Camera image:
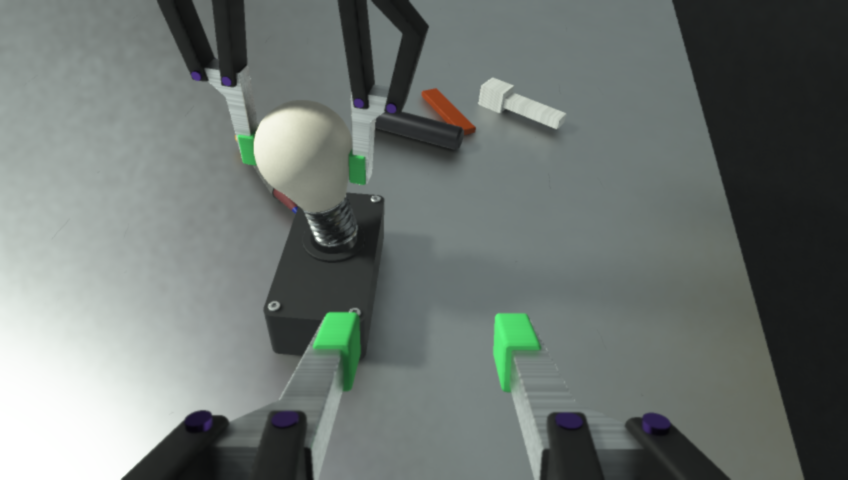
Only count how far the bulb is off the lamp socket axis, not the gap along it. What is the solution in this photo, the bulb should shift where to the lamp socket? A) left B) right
A
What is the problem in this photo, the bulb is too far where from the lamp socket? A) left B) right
B
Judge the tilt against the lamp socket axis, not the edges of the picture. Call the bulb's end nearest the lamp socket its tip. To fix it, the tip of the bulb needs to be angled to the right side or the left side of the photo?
It needs to be angled to the left side.
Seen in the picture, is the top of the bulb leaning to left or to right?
left
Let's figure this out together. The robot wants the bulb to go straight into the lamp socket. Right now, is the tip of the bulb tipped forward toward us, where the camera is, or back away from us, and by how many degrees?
Forward toward us, 7 degrees.
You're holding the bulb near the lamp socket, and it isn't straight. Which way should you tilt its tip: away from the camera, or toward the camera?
away
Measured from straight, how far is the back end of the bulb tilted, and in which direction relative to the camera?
7°, away from the camera
